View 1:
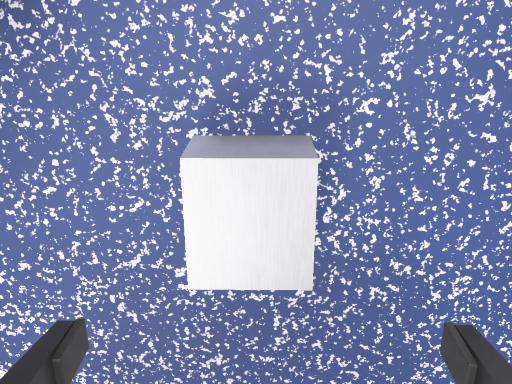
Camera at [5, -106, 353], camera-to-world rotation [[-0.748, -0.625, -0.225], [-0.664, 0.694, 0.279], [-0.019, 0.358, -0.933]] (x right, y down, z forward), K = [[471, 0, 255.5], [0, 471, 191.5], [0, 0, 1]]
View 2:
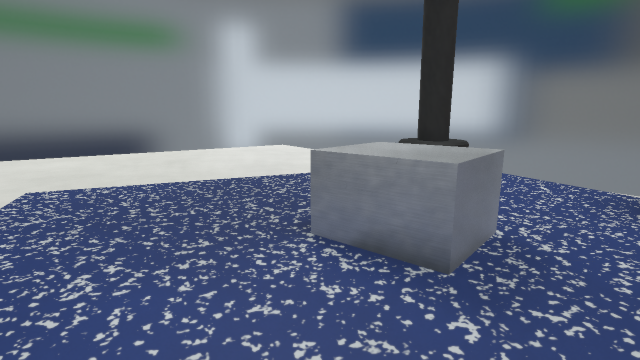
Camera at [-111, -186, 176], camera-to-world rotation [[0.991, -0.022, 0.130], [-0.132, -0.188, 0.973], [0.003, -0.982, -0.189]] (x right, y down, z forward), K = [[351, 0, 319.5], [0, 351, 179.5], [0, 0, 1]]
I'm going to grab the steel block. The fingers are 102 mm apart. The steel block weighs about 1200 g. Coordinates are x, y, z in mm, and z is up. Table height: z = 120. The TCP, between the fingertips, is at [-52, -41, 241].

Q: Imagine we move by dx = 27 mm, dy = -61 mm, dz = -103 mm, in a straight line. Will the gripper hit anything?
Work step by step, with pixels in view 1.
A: Path of the gripper's tip: [263, 334] to [311, 67]
Height above the table: 121 mm to 18 mm
Nothing is in the way.
Answer: No

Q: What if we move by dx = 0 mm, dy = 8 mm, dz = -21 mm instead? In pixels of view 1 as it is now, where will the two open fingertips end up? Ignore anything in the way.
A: [96, 305] and [400, 309]

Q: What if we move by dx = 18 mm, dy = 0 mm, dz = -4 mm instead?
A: [40, 289] and [395, 293]
